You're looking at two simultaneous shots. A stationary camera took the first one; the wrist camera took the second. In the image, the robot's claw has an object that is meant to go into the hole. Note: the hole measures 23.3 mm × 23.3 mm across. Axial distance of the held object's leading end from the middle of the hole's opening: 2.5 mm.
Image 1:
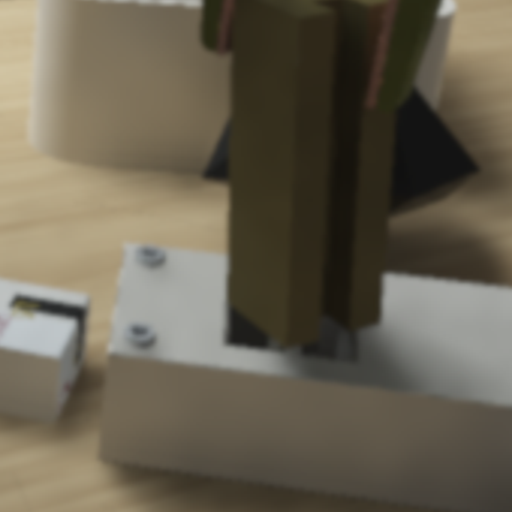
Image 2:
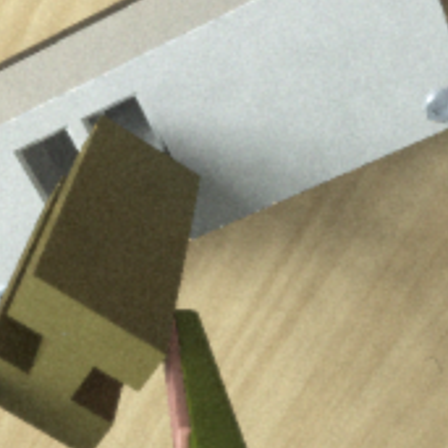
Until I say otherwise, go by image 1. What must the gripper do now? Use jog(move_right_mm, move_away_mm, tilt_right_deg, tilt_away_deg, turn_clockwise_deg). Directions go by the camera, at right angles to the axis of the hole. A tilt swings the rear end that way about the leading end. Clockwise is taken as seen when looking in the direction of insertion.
jog(-2.2, 2.2, 7, -8, 33)
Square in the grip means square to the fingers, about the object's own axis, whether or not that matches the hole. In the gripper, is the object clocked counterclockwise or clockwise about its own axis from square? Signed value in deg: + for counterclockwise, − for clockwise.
-31
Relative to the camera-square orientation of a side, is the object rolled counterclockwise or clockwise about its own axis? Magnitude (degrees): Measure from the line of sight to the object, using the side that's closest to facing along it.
counterclockwise, 35 degrees
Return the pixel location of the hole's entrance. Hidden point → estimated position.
(290,314)
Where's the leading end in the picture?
(302,312)
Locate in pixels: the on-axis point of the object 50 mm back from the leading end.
(312,68)
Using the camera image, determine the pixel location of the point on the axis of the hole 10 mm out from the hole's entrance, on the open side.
(297,273)
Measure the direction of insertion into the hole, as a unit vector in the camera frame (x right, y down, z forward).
[0.00, 0.84, 0.54]
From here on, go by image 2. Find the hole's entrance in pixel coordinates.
(105,178)
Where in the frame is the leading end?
(121,190)
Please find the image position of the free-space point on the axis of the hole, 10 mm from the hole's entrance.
(106,204)
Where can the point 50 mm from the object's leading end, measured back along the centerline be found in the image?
(77,321)
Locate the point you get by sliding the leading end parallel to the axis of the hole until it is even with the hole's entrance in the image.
(120,184)
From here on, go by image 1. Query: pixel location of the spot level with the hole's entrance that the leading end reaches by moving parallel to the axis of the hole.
(300,322)
